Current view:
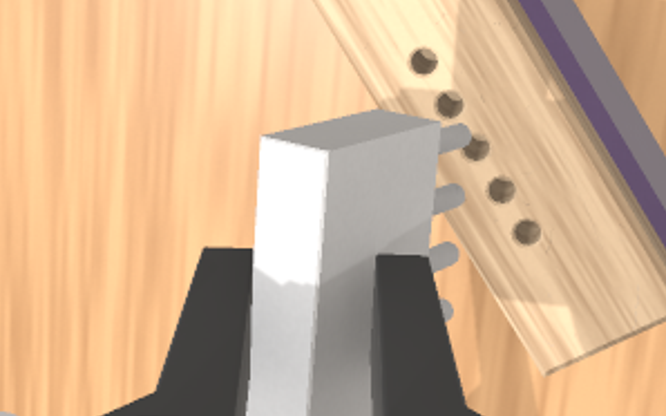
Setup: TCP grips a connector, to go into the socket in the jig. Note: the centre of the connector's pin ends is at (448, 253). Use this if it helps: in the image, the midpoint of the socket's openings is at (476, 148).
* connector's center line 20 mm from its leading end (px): (366, 288)
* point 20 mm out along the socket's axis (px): (465, 183)
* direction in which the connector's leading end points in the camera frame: [0.62, -0.16, 0.76]
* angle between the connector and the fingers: 37 degrees
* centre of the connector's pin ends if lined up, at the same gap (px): (455, 218)
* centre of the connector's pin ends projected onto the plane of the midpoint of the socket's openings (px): (470, 178)
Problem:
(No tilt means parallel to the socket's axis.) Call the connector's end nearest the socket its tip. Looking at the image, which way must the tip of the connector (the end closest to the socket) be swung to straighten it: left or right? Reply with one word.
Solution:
left
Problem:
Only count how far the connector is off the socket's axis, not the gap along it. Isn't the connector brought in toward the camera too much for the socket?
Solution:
No
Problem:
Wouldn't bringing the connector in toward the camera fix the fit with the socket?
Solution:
Yes
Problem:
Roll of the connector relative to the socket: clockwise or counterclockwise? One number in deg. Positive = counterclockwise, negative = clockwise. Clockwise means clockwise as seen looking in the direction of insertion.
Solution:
-35
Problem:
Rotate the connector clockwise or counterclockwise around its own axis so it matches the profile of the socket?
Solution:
counterclockwise
